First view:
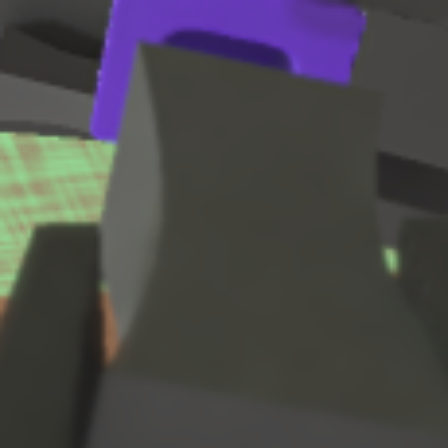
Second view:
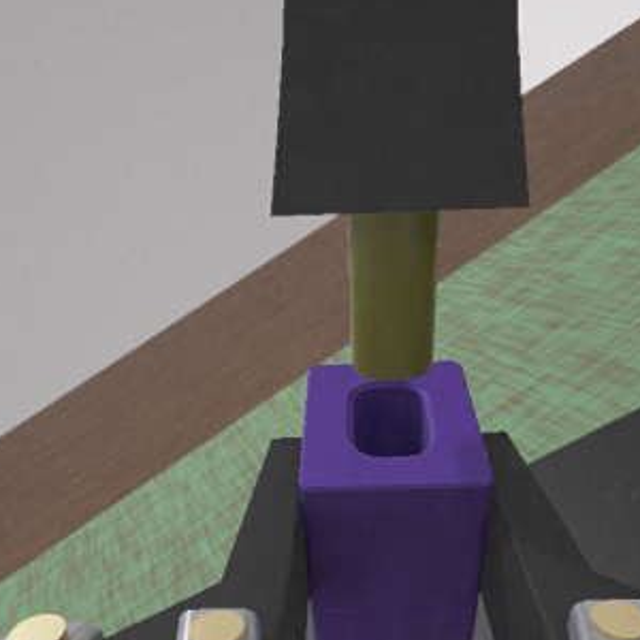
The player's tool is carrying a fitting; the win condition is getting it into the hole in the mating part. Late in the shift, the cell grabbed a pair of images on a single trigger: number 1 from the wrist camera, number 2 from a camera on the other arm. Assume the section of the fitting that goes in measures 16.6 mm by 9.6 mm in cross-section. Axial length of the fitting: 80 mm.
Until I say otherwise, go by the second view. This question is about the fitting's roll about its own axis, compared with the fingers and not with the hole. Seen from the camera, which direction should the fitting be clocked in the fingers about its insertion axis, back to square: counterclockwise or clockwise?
counterclockwise
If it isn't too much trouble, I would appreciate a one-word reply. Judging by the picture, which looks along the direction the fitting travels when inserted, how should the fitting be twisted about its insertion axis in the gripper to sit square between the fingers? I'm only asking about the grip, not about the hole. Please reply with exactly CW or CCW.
CCW
